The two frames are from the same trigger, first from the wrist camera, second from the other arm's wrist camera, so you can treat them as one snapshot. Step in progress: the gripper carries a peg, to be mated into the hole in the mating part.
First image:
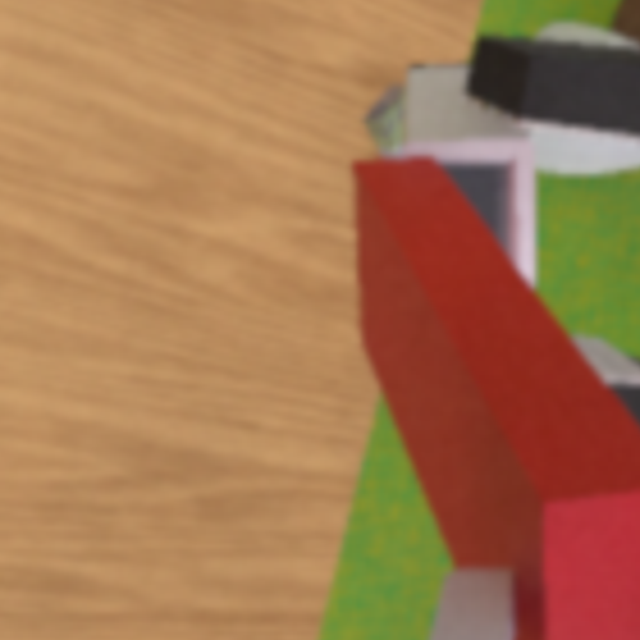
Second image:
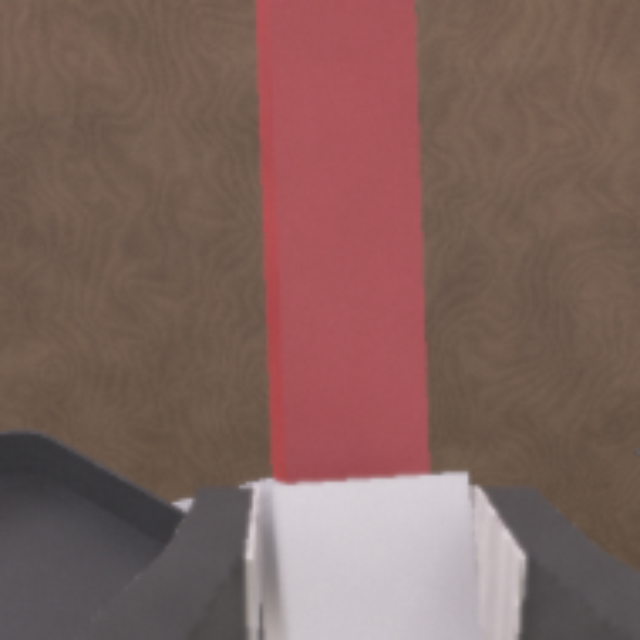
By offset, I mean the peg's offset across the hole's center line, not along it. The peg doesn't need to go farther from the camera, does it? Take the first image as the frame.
Yes, it does.
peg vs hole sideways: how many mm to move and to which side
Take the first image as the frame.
10.2 mm, right
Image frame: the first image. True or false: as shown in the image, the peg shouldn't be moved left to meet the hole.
True
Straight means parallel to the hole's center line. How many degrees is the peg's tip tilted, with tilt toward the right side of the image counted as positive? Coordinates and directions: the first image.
-10°
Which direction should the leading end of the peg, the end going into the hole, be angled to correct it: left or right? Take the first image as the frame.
right
